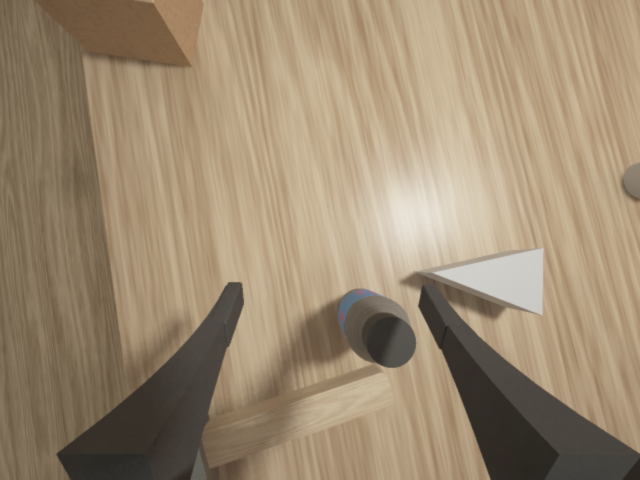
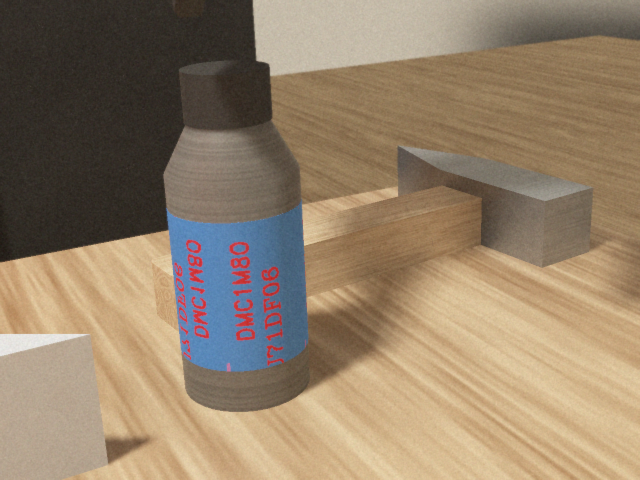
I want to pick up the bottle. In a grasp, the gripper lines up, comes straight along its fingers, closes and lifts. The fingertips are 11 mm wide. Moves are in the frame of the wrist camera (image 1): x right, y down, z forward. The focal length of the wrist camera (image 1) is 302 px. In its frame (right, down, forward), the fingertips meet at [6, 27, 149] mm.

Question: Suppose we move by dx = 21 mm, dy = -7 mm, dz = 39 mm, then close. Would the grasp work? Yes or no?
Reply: No

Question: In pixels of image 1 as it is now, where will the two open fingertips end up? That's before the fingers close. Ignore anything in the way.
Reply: [293, 270] and [432, 272]
